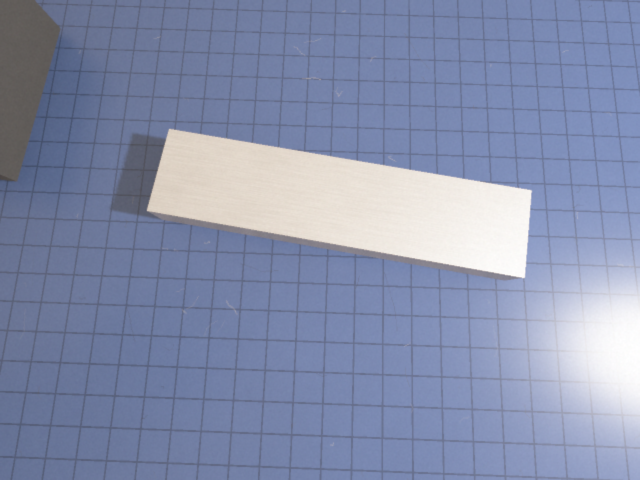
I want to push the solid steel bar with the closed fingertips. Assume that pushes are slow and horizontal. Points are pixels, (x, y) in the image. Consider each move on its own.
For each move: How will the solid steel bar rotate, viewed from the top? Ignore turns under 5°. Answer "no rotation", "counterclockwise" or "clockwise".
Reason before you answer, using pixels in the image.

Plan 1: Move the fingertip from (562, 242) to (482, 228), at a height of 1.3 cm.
Center of mass: (339, 205)
The line of the push goes through the center of mass.
That leaves almost no lever to turn it.
Answer: no rotation

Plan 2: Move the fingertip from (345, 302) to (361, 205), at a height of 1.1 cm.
Center of mass: (339, 205)
Looking along the push, its line passes 1.0 cm right of the center of mass.
Pushing on the right turns it counterclockwise.
Answer: counterclockwise

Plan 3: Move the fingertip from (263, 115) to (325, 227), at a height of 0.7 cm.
Center of mass: (339, 205)
Looking along the push, its line passes 1.1 cm right of the center of mass.
Pushing on the right turns it counterclockwise.
Answer: counterclockwise

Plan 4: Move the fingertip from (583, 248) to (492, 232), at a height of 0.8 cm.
Center of mass: (339, 205)
The line of the push goes through the center of mass.
That leaves almost no lever to turn it.
Answer: no rotation

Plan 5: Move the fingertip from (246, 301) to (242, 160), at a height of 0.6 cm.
Center of mass: (339, 205)
Looking along the push, its line passes 4.7 cm left of the center of mass.
Pushing on the left turns it clockwise.
Answer: clockwise

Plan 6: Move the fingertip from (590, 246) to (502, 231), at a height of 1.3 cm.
Center of mass: (339, 205)
The line of the push goes through the center of mass.
That leaves almost no lever to turn it.
Answer: no rotation
